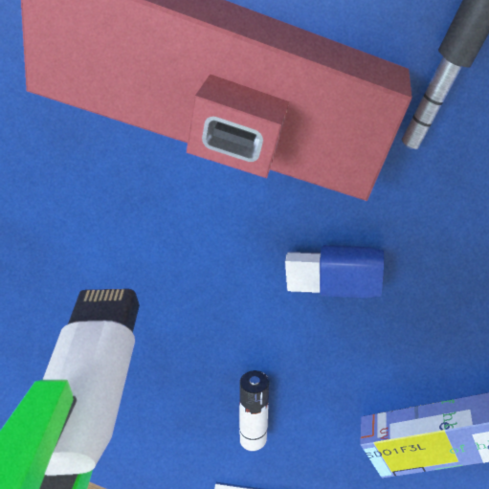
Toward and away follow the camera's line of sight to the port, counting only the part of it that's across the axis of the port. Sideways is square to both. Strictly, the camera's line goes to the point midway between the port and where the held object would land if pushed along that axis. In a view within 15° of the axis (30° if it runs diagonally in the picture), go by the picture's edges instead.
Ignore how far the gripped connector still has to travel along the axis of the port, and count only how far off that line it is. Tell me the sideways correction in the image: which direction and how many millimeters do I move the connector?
Right, 7.8 mm
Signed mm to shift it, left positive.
-7.8 mm
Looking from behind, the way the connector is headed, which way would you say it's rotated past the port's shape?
Counterclockwise.
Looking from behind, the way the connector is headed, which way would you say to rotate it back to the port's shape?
Clockwise.
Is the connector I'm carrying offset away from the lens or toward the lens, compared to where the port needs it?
It's offset away from the lens.
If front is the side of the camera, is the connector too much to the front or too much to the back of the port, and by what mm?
Too much to the back, 34.7 mm.
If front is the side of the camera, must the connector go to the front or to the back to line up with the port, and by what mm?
To the front, 34.7 mm.
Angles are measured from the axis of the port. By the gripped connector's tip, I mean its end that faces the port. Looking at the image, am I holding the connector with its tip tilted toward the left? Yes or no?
Yes
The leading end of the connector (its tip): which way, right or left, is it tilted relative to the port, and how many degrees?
Left, 9.0°
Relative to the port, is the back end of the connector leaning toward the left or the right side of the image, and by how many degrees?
Toward the right side, 9.0 degrees
